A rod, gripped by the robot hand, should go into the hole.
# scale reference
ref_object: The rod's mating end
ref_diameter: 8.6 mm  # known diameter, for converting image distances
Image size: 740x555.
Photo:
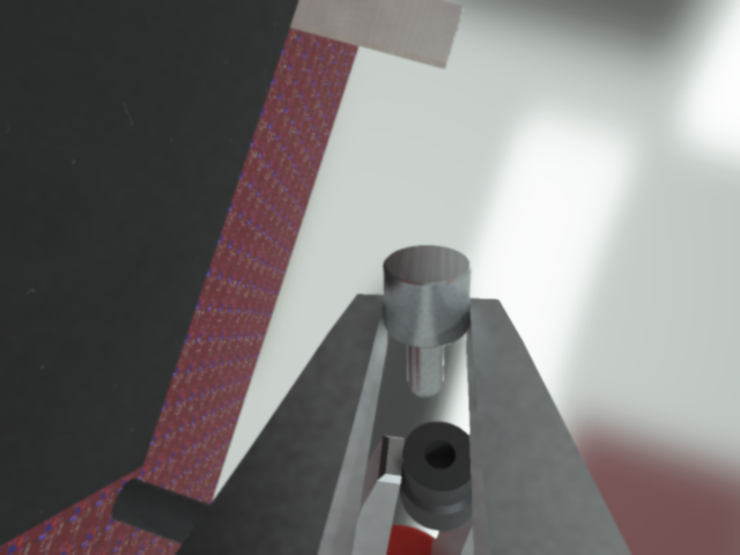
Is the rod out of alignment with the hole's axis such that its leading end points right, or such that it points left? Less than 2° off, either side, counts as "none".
none
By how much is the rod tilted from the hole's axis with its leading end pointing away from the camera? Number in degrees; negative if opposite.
-14
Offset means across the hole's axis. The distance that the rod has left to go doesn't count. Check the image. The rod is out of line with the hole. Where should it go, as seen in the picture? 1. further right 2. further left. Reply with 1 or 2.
1
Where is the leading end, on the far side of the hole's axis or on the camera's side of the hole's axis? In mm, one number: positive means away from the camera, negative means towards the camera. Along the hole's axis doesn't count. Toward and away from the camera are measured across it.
0.1
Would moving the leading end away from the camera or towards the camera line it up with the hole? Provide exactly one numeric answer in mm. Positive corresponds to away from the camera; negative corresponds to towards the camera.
-0.1
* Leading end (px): (425, 393)
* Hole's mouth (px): (440, 454)
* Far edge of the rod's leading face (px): (425, 387)
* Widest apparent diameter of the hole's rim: 32 px
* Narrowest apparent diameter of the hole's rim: 28 px
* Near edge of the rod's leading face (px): (425, 398)
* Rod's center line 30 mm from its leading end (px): (426, 287)
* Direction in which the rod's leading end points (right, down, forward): [0.04, 0.88, 0.47]
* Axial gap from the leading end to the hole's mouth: 29.2 mm
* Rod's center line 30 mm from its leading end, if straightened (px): (424, 308)
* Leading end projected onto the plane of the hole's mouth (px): (425, 453)
